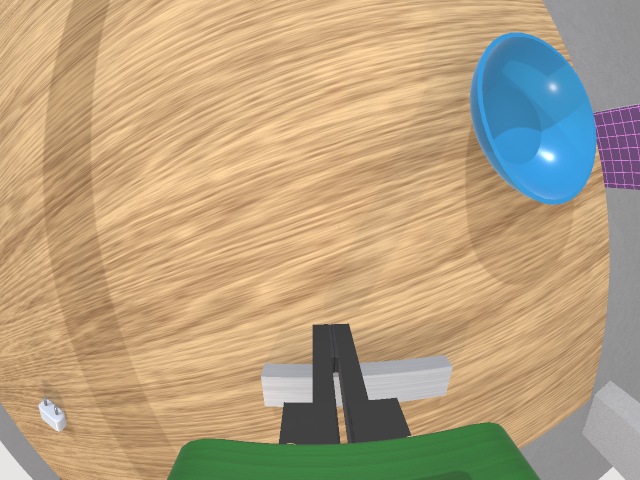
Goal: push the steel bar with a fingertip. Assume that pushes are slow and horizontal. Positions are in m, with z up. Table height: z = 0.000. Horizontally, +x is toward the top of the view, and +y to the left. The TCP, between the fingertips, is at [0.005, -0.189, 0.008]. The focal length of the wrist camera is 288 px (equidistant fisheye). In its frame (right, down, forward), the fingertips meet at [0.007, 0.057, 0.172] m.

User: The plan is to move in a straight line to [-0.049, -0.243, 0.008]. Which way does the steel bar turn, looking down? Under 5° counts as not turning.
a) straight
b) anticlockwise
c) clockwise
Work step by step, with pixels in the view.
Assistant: The push goes from [330, 331] to [404, 391].
In the view, it goes mostly right.
The center of mass is at [358, 384].
The push's line passes above the center of mass.
Pushing right, above the center of mass, turns it clockwise.
Answer: c

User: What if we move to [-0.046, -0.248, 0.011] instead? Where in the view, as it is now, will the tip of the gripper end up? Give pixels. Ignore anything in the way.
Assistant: [411, 390]

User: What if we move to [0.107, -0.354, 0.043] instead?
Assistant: [589, 180]
